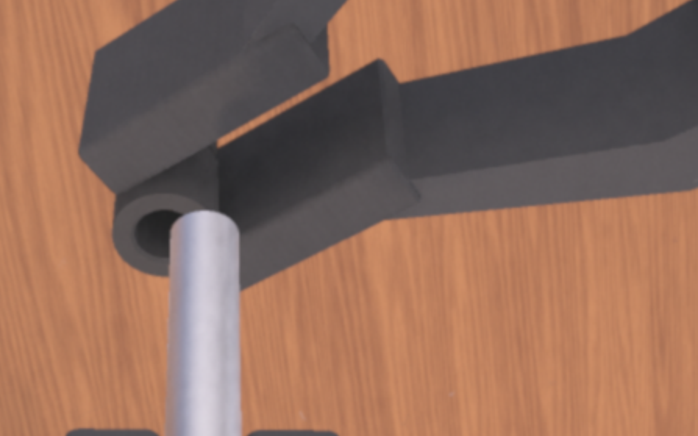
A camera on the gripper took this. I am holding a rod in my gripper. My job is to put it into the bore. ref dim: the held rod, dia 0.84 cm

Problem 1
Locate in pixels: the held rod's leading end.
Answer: (204, 235)
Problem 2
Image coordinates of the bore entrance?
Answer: (165, 236)
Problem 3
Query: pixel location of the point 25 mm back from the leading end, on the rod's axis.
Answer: (203, 399)
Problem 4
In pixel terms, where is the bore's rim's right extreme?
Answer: (196, 237)
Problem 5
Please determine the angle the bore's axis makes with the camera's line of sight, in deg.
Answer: 39°
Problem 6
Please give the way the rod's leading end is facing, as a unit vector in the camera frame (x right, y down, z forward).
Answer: [0.00, -0.82, 0.58]
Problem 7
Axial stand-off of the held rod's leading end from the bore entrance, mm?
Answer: 16.5 mm
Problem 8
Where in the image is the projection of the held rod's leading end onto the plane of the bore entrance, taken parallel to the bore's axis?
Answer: (205, 155)
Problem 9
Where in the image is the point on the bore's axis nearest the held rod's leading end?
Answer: (161, 316)
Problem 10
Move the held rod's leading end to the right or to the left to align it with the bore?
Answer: left
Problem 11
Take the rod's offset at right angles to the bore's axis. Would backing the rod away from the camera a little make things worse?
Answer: No
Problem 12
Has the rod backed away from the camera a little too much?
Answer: No
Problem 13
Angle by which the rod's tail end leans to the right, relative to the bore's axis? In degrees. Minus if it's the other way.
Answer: 0
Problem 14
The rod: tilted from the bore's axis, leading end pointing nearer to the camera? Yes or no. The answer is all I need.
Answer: yes
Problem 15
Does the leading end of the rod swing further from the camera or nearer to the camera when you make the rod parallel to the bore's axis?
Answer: further
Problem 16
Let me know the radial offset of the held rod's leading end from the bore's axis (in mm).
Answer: 14.8 mm
